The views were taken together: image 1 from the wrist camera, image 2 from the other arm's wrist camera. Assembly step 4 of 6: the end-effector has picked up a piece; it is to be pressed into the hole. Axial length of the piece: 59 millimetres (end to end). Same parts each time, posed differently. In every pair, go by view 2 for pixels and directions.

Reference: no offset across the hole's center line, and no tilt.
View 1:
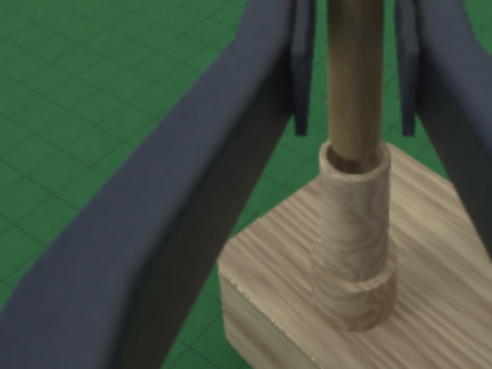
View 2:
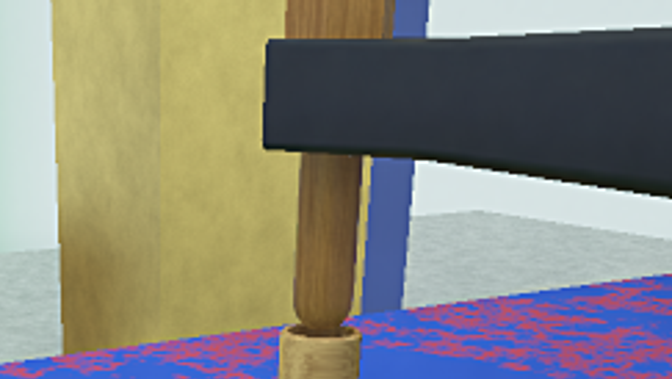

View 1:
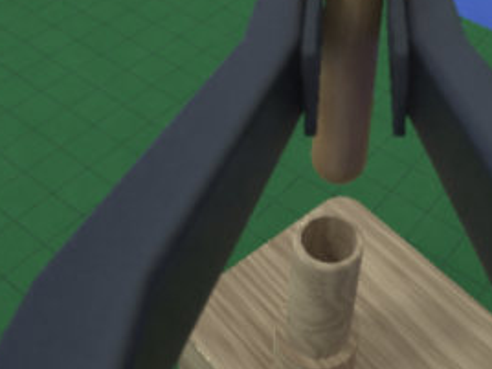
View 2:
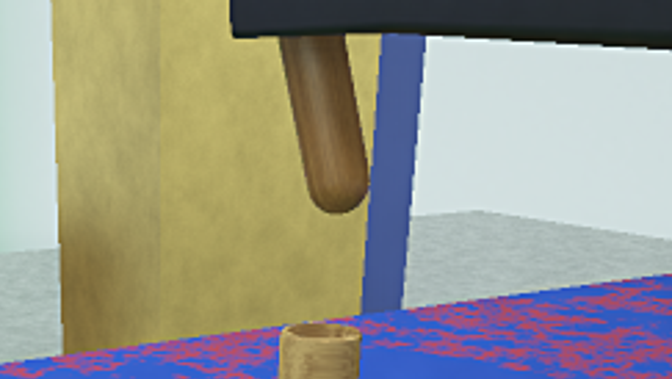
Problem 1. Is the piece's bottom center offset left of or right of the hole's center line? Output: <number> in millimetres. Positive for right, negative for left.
+2
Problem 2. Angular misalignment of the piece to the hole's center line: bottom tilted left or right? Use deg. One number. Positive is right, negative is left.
+15
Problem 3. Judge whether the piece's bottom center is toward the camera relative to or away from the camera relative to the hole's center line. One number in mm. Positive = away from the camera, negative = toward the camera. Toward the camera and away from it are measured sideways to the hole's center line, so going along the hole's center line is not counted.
-2

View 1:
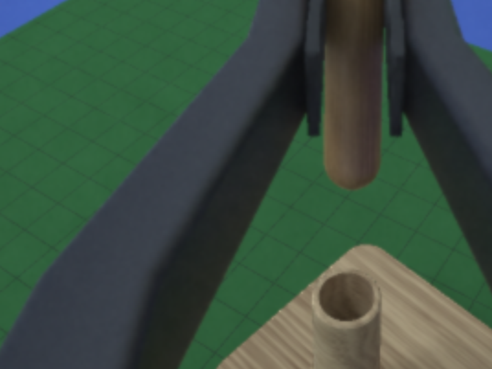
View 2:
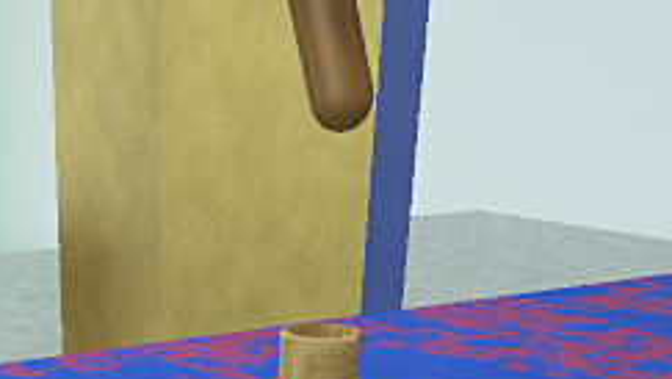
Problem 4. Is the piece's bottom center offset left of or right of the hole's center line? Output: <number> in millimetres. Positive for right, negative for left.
+2
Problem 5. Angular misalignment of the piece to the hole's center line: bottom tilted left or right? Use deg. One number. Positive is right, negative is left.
+16
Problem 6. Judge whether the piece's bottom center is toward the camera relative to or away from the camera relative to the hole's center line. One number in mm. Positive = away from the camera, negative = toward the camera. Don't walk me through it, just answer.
0

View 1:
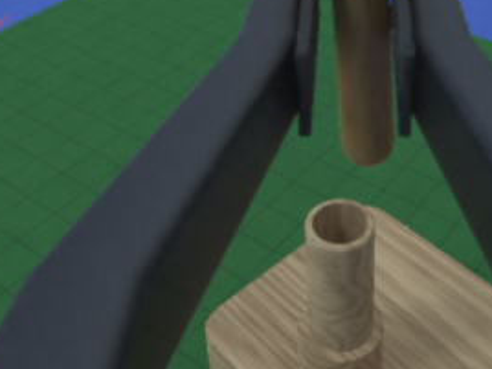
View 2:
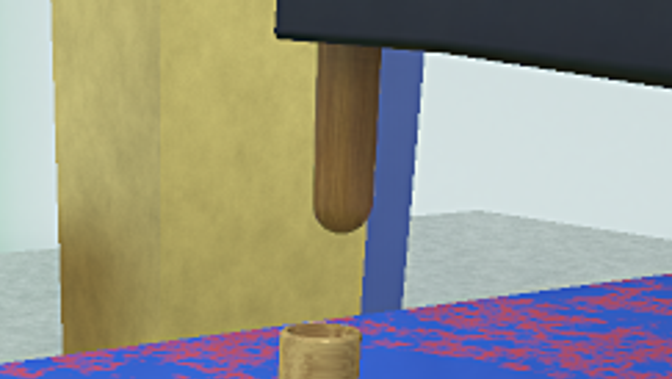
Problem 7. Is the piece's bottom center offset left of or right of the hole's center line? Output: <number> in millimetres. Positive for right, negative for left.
+2
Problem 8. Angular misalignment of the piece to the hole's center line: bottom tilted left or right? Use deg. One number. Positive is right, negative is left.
+1
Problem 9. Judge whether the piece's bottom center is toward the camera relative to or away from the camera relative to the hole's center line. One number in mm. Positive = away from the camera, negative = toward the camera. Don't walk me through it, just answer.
+5

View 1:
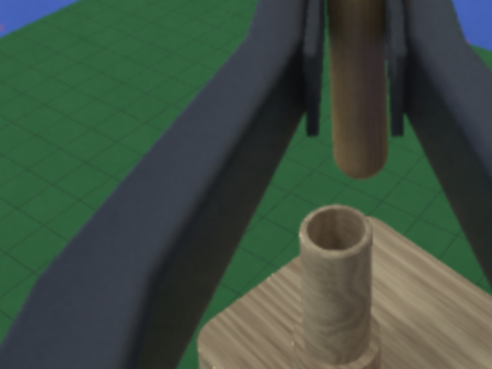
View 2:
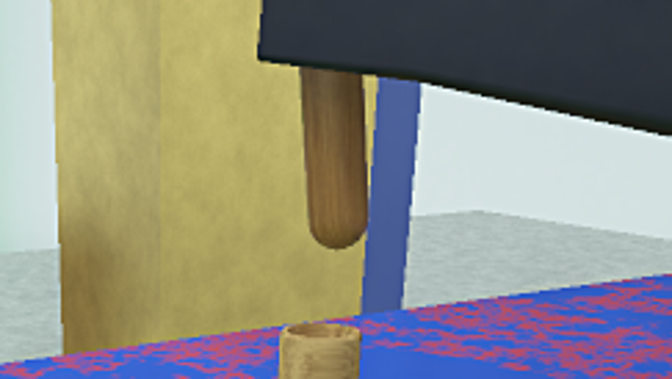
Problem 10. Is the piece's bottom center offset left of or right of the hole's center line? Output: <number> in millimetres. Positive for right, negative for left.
+2
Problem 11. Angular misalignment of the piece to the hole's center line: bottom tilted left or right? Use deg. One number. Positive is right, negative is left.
+7
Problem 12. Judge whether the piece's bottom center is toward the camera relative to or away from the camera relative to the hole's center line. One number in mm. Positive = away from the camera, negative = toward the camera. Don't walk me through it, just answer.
+4

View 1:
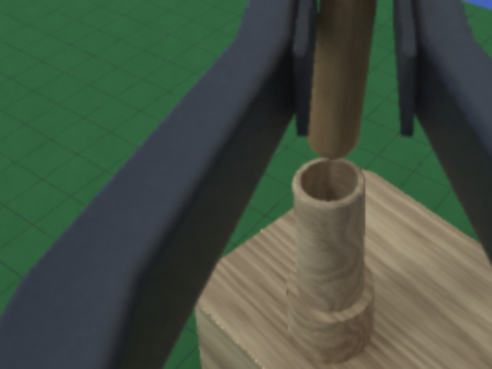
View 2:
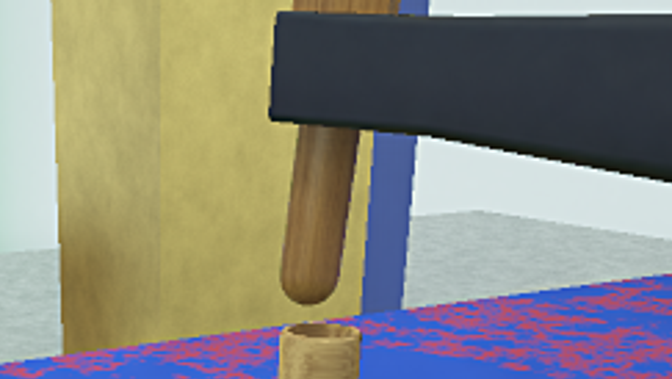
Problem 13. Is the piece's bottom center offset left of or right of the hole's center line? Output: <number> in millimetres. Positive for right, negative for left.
-3
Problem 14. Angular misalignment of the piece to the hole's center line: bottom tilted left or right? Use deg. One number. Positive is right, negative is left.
-5
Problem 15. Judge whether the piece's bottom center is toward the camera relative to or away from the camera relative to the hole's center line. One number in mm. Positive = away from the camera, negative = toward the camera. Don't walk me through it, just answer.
+2
